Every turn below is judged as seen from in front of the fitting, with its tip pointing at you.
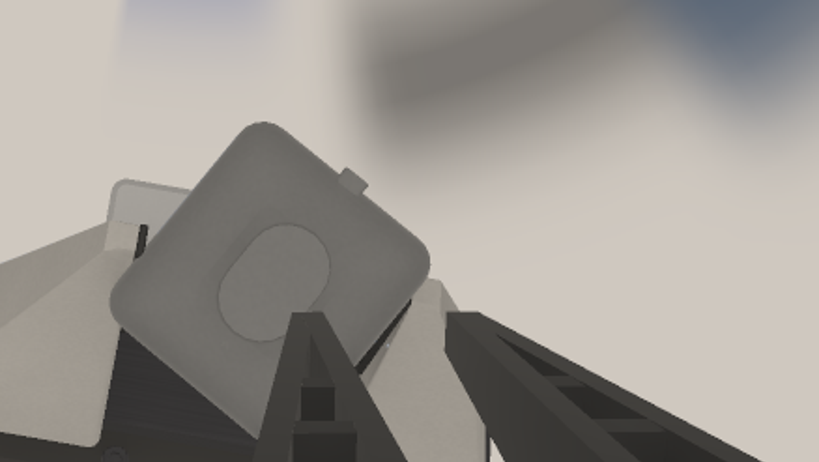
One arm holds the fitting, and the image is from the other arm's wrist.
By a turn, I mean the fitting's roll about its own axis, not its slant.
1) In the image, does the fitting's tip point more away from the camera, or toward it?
Toward
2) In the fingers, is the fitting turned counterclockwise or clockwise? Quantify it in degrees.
Clockwise, 29 degrees
